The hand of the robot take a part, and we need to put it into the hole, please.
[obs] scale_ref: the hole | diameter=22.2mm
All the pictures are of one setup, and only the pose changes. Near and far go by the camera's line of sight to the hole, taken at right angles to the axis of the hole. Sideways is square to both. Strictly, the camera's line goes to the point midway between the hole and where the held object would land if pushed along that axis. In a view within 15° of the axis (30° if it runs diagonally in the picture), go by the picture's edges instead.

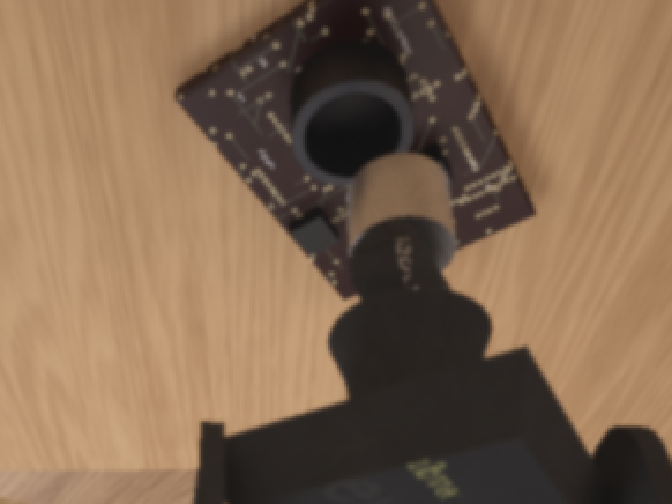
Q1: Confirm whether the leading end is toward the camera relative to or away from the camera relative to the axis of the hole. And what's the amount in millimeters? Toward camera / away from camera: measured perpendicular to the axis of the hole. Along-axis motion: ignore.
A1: toward, 4 mm
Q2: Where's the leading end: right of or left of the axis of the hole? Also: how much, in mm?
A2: right, 8 mm
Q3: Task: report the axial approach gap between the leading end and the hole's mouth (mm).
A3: 25 mm

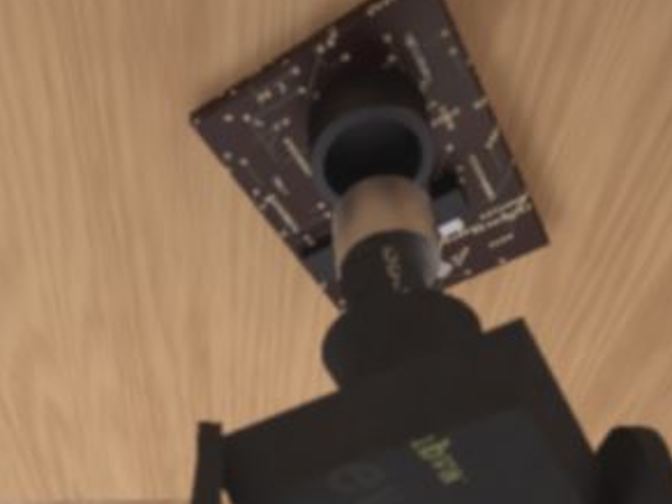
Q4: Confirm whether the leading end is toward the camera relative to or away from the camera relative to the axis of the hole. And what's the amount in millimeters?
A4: 0 mm
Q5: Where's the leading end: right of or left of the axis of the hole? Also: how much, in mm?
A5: 0 mm
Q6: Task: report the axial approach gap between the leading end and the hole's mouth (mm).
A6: 17 mm

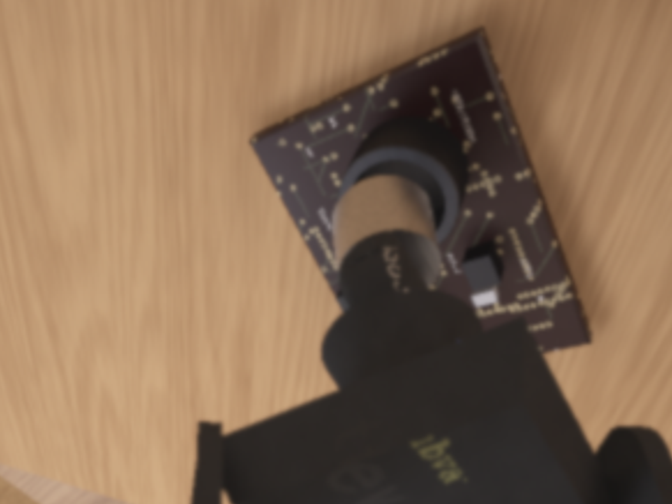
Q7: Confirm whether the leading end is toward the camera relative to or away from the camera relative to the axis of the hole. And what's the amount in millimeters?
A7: toward, 6 mm
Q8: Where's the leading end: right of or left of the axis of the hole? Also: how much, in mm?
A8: left, 3 mm
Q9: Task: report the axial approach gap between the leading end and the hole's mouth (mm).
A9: 15 mm

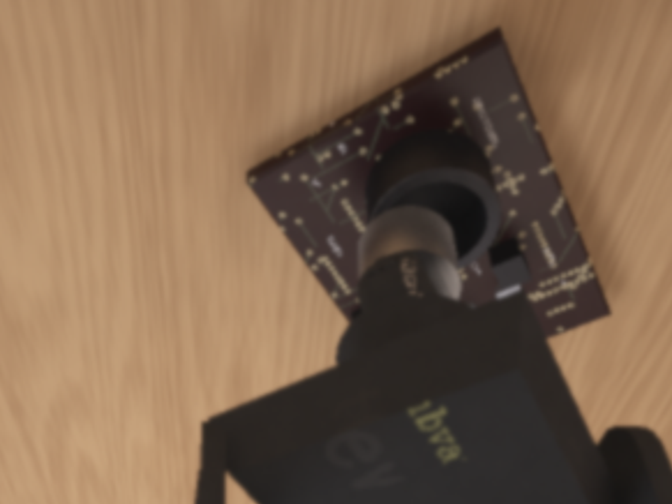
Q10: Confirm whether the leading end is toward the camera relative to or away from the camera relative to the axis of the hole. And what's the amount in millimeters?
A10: away, 2 mm
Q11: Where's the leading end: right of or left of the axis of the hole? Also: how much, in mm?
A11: left, 7 mm
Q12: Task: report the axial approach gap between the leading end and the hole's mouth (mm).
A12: 1 mm

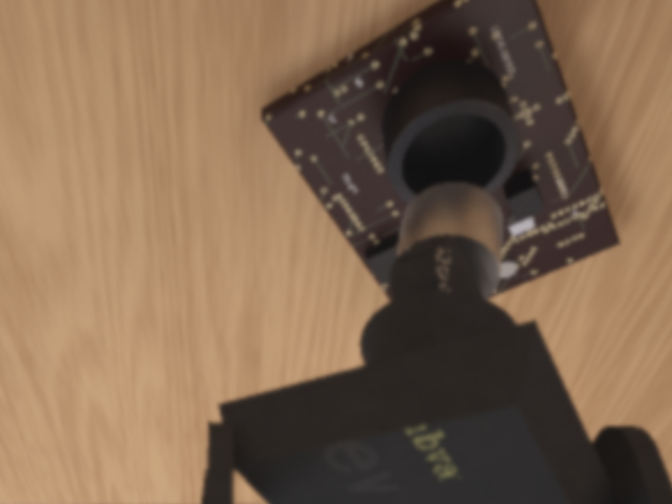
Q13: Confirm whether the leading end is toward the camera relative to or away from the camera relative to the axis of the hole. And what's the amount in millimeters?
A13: away, 4 mm
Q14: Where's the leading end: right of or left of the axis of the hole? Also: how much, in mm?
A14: left, 3 mm
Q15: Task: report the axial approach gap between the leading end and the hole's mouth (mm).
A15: 14 mm

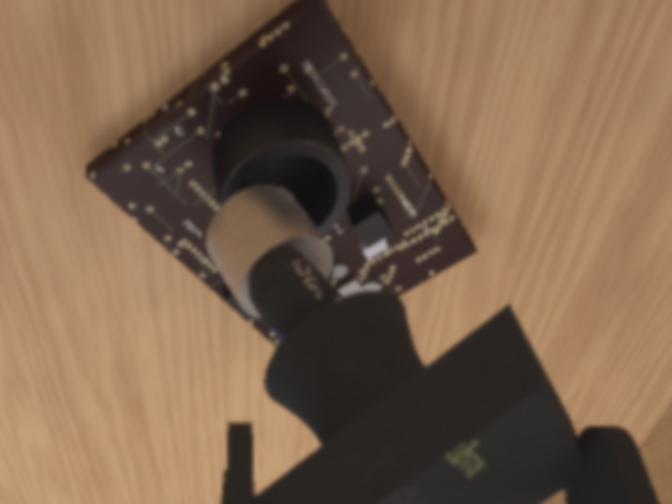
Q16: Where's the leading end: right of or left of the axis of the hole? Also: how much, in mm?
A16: left, 8 mm
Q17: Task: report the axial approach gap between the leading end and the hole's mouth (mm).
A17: 5 mm
